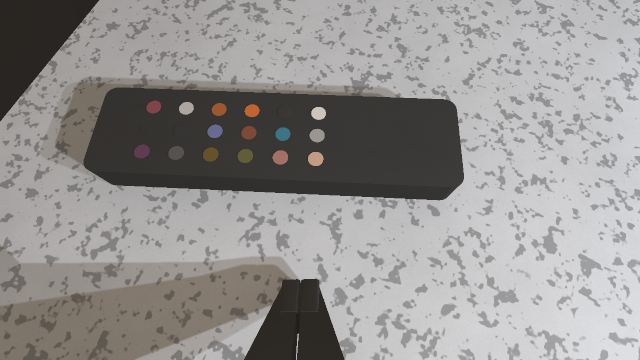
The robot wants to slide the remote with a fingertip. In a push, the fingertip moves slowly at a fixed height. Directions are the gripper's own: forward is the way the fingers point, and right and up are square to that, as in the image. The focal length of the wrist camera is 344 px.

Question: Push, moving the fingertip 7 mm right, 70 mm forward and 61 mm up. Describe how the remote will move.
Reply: It slides, and turns counterclockwise by about 30° (seen from above).

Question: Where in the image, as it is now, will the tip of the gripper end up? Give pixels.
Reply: (316, 103)

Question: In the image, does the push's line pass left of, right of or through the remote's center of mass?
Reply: Right of it

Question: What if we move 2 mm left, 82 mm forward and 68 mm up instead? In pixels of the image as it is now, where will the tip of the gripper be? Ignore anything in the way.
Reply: (300, 86)
